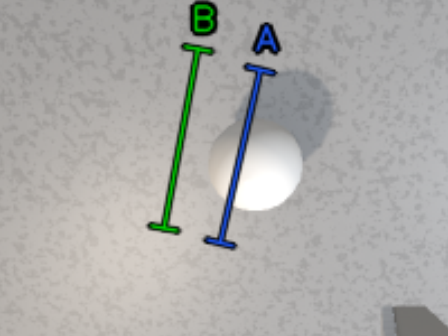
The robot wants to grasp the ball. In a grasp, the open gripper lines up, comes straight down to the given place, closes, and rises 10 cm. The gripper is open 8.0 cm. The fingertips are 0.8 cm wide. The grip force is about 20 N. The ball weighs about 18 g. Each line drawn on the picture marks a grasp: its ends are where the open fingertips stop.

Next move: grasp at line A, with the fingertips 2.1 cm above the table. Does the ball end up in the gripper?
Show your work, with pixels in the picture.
Open fingertips: (220, 242) and (260, 70)
Way in: clear.
The fingers overlap it by 1.7 cm from their tips.
Width at the pads: 3.7 cm
Once gripped, the pads press on it about 15° from head-on.
Weight: about 18 g
Center of mass: (256, 164), 0.7 cm horizontally from the middle of where it's gripped
The pads can hold that.
Answer: Yes
